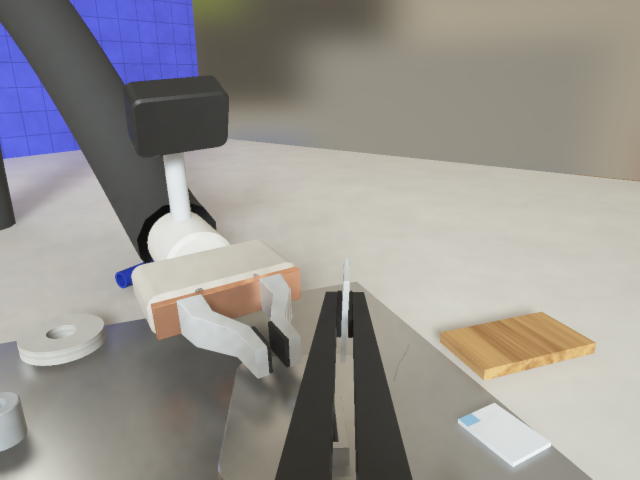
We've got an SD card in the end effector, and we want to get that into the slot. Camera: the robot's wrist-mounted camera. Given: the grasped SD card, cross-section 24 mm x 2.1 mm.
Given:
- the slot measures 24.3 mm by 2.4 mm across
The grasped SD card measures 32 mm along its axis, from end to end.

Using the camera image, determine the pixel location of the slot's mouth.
(332, 420)
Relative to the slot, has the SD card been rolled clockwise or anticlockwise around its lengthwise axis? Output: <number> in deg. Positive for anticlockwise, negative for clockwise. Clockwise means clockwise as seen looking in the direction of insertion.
-6
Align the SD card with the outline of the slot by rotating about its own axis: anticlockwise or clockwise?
anticlockwise
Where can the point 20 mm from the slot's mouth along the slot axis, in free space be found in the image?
(332, 377)
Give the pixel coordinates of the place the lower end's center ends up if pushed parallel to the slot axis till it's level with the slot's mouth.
(342, 413)
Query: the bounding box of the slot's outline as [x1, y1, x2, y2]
[327, 401, 338, 441]
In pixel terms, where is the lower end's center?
(342, 346)
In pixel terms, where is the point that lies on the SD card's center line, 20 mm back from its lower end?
(345, 299)
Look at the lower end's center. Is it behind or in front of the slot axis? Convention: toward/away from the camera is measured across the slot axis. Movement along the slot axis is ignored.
behind
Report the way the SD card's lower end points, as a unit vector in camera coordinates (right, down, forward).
[-0.03, 0.96, 0.29]
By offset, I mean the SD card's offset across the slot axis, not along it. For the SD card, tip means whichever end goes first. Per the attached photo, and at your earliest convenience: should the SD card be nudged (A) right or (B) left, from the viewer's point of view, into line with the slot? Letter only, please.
B
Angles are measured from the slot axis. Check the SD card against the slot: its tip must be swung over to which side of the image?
Right
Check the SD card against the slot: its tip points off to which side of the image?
Left
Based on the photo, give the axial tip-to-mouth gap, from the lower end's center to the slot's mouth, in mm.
31.1
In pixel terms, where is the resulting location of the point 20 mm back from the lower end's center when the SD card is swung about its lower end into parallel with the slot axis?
(342, 300)
